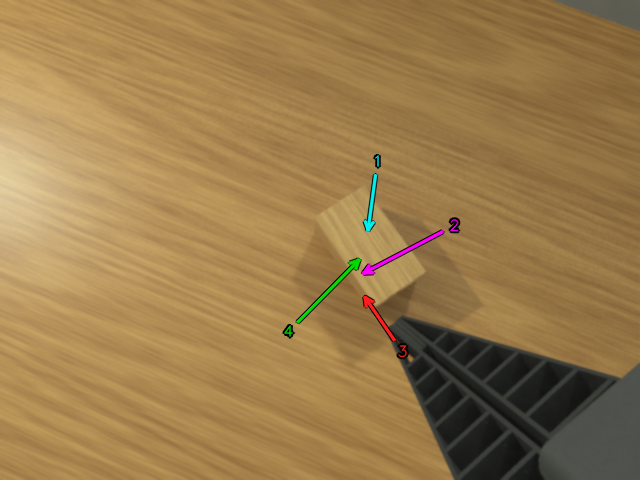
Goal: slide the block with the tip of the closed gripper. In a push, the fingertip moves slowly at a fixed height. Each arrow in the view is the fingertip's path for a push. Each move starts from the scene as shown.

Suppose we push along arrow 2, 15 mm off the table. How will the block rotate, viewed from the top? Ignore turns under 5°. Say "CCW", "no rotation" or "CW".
CW

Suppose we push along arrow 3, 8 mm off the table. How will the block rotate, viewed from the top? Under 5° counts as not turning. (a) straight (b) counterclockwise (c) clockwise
c
